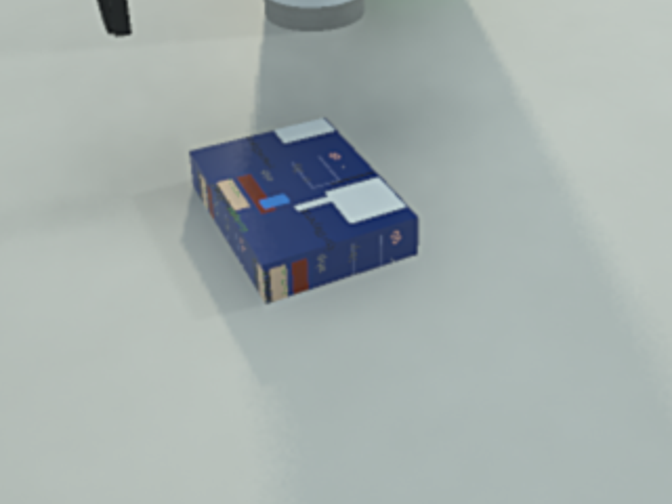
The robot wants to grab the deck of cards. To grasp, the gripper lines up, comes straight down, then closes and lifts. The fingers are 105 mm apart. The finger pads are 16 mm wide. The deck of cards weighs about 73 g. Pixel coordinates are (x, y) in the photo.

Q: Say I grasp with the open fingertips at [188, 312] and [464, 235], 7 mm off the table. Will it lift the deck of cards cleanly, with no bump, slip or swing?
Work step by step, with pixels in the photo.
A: Way in: clear.
The fingers overlap it by 10 mm from their tips.
Width at the pads: 61 mm
Once gripped, the pads press on it head-on.
Weight: about 73 g
Center of mass: [298, 200], 42 mm horizontally from the middle of where it's gripped
The pads can hold that.
Answer: Yes
